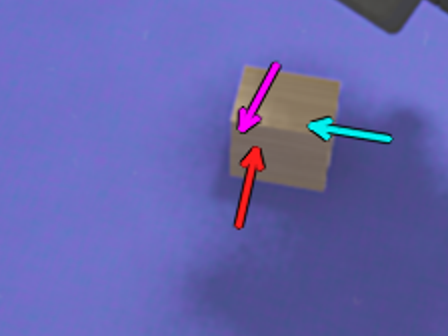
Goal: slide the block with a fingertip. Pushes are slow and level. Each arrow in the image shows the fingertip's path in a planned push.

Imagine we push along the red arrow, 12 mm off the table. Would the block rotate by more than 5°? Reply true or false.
true

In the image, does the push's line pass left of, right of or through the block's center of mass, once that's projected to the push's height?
Left of it

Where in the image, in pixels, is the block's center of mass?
[284, 128]

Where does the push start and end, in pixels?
From [238, 225] to [256, 150]
